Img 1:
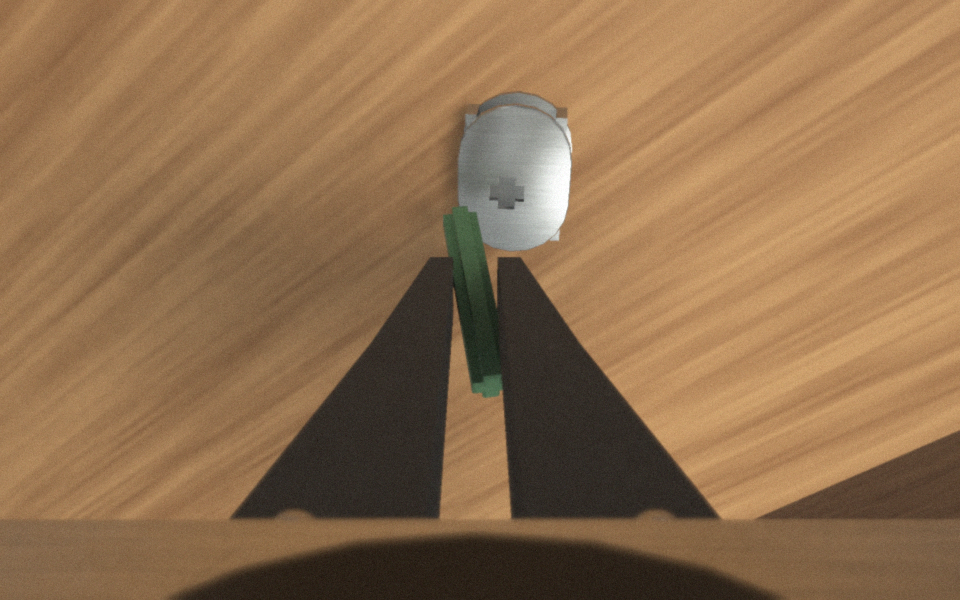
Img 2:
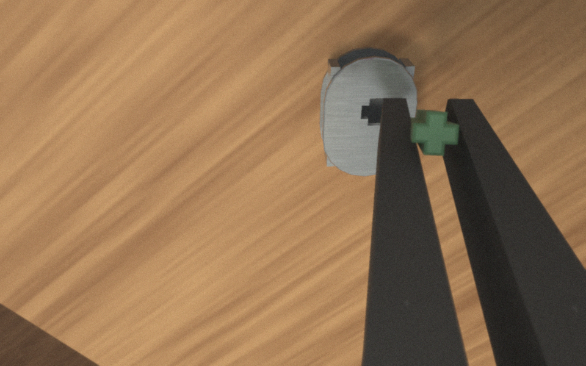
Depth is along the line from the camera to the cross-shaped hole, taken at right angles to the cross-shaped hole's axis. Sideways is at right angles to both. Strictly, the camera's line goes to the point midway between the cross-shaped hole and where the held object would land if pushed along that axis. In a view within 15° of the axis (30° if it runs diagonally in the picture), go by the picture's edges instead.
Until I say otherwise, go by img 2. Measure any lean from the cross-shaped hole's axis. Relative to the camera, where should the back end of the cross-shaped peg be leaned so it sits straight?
Away from the camera
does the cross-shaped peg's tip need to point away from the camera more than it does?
no
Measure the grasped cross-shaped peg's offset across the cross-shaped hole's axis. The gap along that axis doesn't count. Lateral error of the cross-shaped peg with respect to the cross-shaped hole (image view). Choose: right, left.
Right
